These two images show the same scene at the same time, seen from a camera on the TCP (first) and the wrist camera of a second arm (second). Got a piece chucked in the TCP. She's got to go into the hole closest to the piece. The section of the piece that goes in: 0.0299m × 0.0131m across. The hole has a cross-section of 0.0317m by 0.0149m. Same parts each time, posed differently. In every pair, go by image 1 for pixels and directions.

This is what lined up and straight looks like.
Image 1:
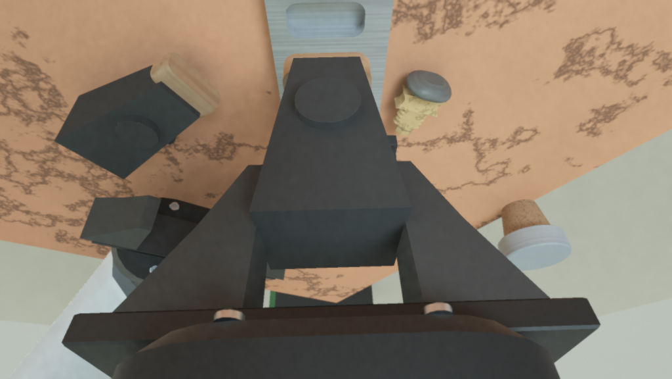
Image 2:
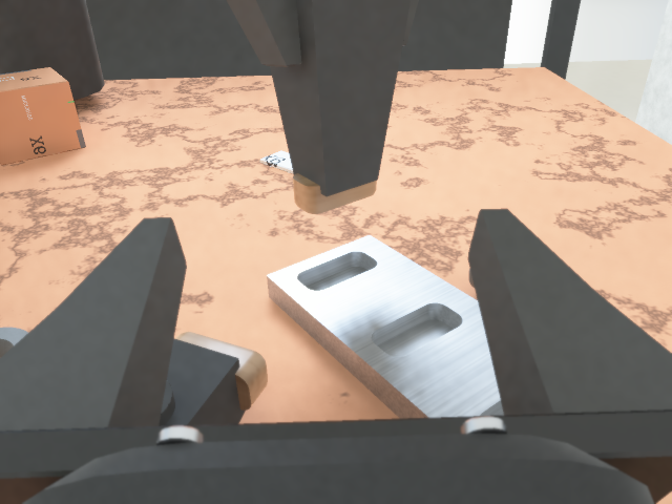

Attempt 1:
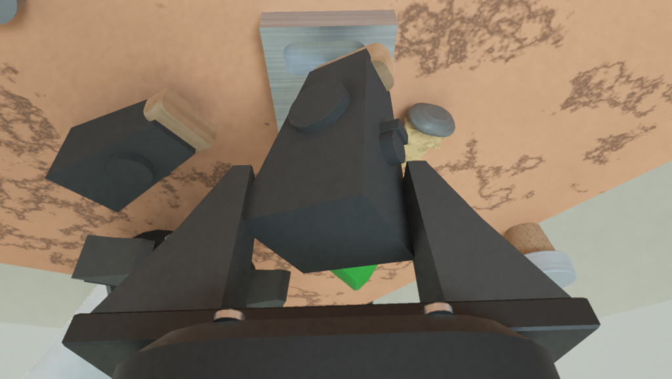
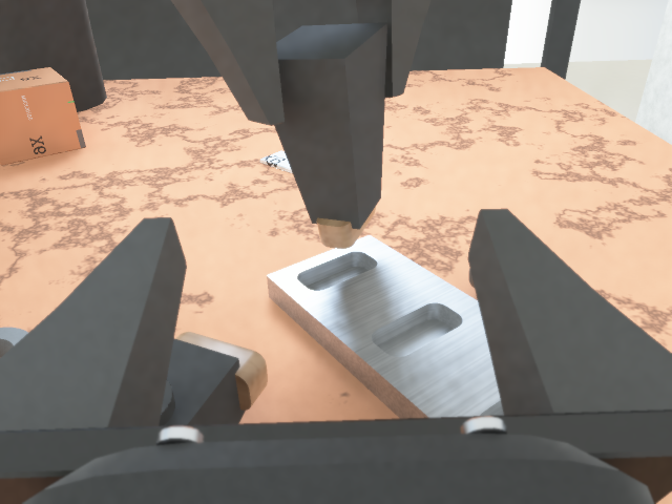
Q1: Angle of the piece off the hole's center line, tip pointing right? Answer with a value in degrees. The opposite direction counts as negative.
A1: 8
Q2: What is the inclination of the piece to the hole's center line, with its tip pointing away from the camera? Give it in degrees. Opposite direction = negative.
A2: 1
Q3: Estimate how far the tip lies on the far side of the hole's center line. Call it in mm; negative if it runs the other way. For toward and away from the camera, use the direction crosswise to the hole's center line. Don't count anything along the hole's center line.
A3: -5
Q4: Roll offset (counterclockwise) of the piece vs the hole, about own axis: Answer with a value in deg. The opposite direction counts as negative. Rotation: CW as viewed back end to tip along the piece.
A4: 29
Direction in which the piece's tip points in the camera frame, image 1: [0.12, -0.81, 0.58]

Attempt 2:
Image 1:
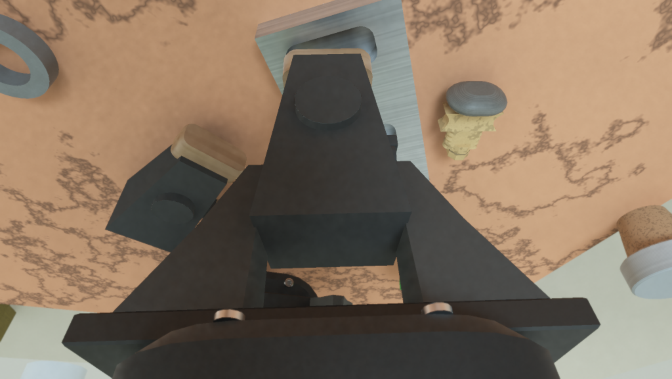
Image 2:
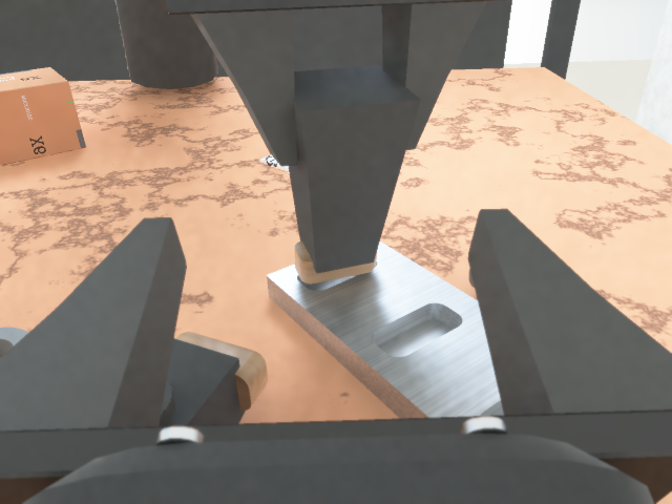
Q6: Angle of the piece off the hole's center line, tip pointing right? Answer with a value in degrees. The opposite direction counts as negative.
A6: -1
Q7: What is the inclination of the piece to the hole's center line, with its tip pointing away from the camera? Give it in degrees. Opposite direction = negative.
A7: -6
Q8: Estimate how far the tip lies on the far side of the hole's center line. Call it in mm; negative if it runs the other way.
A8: 2
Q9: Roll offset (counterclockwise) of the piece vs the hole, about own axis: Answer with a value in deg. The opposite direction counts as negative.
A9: -16
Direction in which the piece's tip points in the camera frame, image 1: [-0.03, -0.84, 0.54]

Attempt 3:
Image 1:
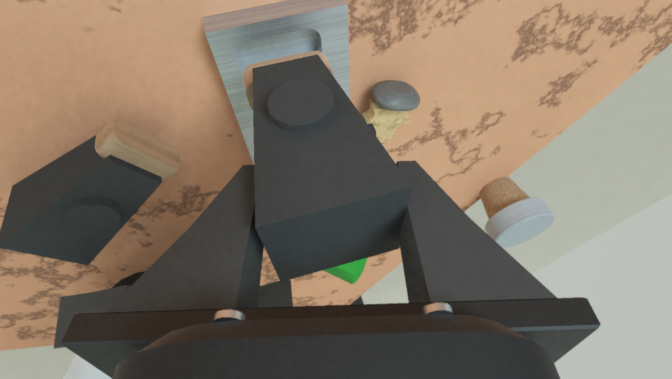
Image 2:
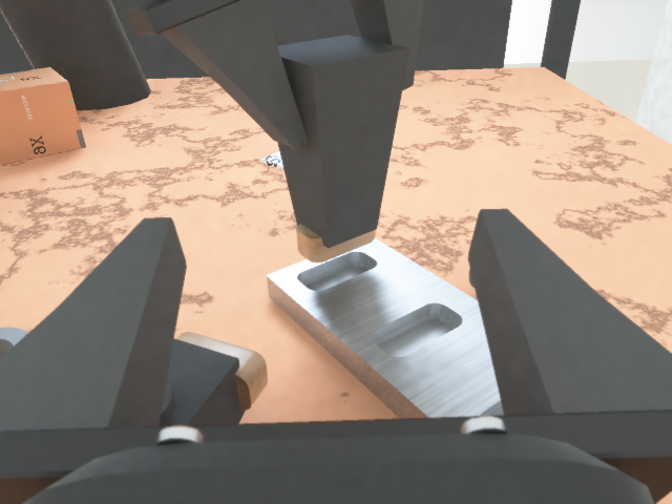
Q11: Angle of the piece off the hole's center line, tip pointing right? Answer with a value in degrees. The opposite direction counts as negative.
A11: 0
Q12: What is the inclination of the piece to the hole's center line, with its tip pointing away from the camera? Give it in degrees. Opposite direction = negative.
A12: 0
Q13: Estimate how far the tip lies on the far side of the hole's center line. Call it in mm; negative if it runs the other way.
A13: 0
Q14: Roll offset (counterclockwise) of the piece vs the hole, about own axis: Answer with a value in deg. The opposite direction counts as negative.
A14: 0
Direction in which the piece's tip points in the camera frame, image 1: [-0.27, -0.78, 0.56]
